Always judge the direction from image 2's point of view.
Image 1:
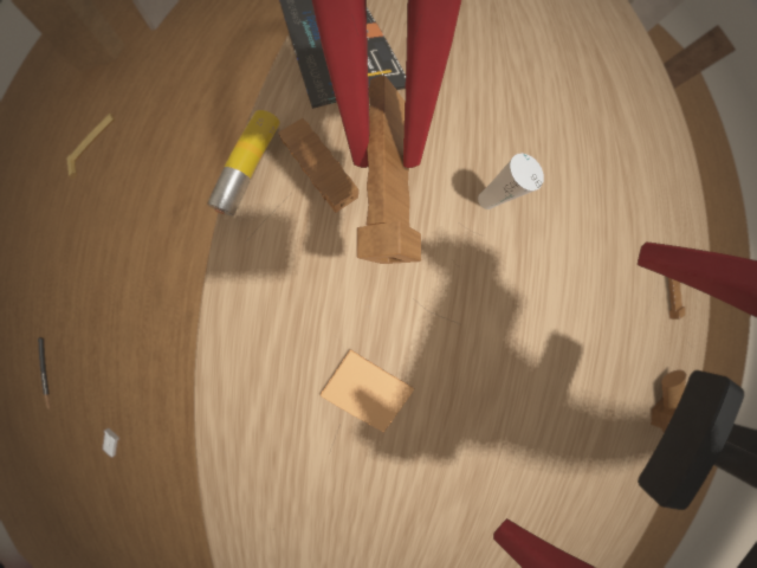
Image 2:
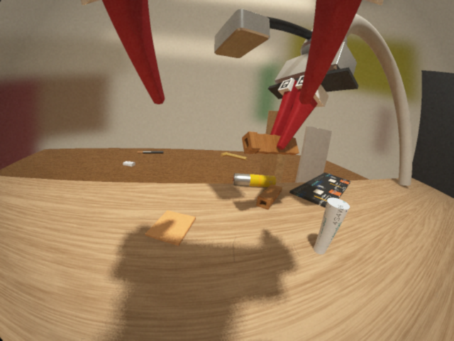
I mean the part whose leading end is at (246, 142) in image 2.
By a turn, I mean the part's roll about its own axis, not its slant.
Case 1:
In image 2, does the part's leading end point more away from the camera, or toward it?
toward
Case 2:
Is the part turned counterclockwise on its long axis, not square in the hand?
yes
